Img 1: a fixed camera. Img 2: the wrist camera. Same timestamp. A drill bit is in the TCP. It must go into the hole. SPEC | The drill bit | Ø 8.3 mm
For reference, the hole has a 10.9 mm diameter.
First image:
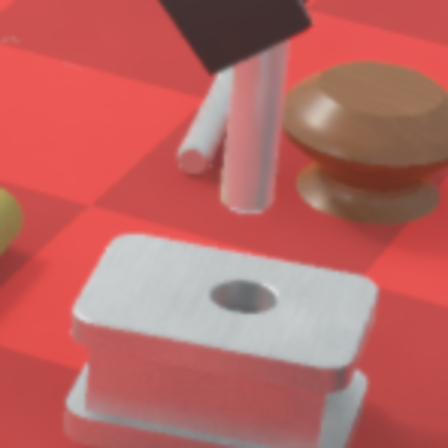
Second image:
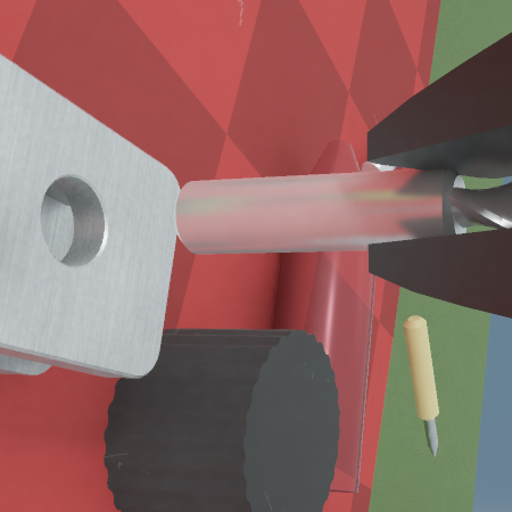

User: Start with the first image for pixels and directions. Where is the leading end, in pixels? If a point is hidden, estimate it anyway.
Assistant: (246,203)
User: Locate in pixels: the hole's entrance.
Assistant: (244,295)
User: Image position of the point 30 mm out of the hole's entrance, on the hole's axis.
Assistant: (261,127)
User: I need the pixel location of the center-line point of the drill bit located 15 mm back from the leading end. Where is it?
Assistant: (255,118)
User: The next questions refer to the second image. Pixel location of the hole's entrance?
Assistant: (76,221)
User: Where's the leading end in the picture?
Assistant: (190,218)
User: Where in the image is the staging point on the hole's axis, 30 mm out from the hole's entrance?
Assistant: (301,214)
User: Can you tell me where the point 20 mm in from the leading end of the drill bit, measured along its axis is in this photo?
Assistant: (354,211)
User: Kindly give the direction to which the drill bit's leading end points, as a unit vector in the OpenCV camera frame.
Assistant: [-0.96, 0.00, 0.28]
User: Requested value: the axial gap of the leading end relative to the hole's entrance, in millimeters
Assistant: 16.7
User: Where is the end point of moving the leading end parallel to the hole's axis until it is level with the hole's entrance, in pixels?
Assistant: (69,222)
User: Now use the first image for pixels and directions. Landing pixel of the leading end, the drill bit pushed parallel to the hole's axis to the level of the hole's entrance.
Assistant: (236,295)
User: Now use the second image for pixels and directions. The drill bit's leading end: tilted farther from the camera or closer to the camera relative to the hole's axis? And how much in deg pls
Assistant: 0°
